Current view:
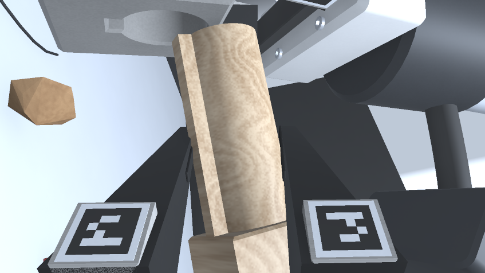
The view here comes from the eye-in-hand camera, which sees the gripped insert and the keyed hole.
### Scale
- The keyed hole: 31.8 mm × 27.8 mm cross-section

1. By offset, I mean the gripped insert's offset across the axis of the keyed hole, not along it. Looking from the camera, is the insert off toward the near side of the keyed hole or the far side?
Far side
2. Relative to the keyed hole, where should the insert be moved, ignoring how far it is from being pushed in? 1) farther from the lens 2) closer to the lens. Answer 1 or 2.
2
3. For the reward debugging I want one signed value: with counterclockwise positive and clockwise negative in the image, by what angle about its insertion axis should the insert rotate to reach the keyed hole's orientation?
11.3°
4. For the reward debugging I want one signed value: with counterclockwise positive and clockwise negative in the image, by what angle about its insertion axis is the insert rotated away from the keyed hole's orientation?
-11.3°
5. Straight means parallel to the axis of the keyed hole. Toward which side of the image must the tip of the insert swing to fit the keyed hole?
Right
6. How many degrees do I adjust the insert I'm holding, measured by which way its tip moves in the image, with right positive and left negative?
7.8°
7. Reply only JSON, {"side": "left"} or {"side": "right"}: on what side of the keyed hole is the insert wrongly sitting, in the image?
{"side": "right"}
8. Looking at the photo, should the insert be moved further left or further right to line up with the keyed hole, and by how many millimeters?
Further left, 18 mm
